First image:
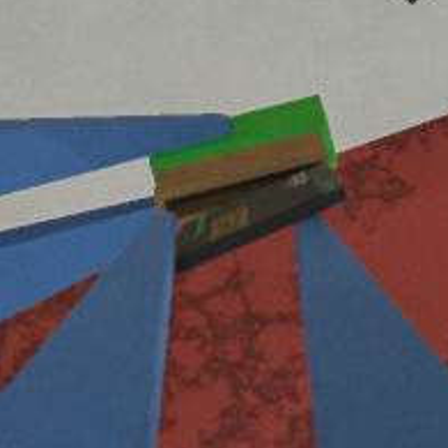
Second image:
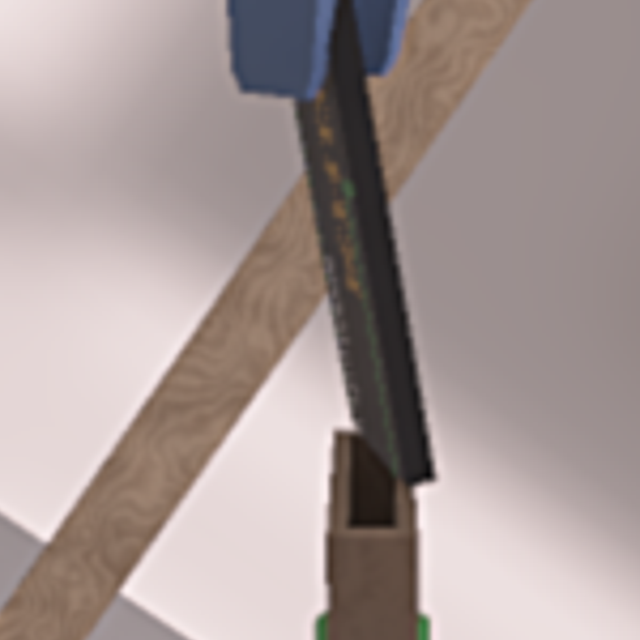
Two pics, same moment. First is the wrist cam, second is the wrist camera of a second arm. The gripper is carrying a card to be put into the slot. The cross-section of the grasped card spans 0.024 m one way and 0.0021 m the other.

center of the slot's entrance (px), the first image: x=244, y=190
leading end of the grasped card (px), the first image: x=256, y=199
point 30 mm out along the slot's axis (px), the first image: x=245, y=259
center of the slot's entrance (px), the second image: x=372, y=477
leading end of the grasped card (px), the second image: x=391, y=452
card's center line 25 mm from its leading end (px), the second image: x=325, y=86
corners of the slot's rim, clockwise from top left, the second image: x=349, y=433, x=394, y=433, x=399, y=530, x=345, y=530
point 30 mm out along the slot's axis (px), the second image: x=372, y=26
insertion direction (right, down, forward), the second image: [0.00, 0.96, 0.30]
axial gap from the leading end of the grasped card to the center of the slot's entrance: 1.4 mm
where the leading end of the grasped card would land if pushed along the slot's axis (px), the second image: x=391, y=471
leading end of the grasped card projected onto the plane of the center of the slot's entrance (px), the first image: x=255, y=196

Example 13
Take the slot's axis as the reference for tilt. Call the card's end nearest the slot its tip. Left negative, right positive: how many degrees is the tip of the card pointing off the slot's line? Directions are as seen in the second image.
10°

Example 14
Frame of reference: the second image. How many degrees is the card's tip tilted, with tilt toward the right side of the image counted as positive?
10°

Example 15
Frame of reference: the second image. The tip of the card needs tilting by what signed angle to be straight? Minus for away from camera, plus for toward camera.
-2°

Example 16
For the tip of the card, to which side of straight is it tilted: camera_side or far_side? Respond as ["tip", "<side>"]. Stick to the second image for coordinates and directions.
["tip", "camera_side"]

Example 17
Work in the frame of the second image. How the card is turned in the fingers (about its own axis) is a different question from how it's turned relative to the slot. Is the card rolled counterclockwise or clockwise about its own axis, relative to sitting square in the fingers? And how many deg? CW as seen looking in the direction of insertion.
counterclockwise, 24°

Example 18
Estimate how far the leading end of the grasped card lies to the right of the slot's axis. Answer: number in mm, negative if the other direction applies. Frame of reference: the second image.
1.3

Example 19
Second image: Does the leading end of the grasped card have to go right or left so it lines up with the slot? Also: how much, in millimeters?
left, 1.3 mm

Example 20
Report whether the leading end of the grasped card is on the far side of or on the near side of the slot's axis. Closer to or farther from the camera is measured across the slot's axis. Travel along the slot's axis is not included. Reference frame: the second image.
far side

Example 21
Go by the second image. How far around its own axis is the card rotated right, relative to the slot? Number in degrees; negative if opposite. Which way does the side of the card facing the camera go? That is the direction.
9

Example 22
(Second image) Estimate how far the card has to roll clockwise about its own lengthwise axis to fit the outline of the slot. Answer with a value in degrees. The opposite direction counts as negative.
9

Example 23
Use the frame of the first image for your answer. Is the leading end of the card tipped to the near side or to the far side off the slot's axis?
far side

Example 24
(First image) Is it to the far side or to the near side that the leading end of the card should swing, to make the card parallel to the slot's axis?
near side
